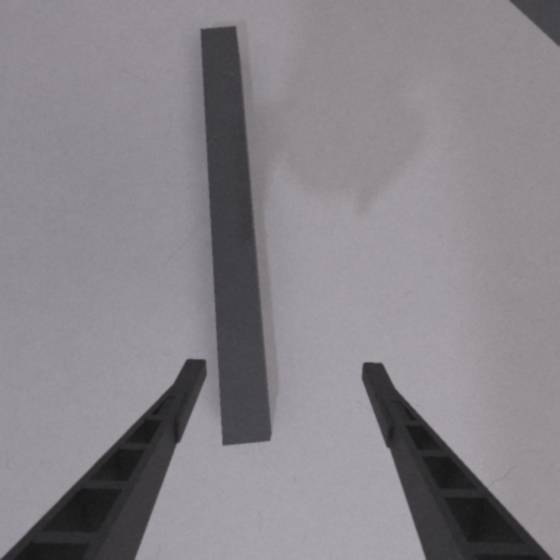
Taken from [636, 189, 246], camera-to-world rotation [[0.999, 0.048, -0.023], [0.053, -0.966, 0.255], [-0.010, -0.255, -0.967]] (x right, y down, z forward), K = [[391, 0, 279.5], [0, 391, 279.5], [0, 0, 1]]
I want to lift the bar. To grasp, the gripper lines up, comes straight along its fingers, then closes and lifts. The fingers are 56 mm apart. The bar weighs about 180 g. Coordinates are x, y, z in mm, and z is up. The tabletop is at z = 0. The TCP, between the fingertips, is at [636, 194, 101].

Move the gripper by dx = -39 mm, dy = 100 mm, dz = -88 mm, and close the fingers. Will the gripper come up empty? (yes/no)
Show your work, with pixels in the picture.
Open fingertips: [188, 212] and [275, 213]
Their height above the table: 14 mm
Way in: clear.
The fingers overlap it by 20 mm from their tips.
Width at the pads: 26 mm
Once gripped, the pads press on it about 5° from head-on.
Weight: about 180 g
Center of mass: [233, 215]
The pads can hold that.
Answer: no

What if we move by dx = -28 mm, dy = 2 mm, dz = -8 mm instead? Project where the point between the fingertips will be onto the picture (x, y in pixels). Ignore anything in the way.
[211, 360]

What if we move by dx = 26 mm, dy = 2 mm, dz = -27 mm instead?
[345, 370]

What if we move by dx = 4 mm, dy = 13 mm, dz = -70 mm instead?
[292, 350]

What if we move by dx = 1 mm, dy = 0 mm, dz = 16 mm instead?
[287, 367]

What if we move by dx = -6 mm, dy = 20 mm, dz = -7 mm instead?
[272, 315]

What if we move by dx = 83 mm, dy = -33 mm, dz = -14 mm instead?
[502, 473]

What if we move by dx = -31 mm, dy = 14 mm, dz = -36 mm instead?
[217, 337]

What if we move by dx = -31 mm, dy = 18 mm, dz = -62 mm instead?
[227, 335]
